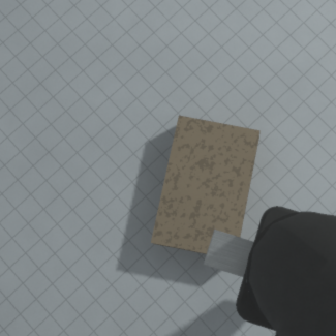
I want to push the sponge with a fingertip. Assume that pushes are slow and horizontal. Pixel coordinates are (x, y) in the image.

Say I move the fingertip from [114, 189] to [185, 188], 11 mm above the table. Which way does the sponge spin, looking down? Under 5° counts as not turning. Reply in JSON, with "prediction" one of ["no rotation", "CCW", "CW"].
{"prediction": "no rotation"}
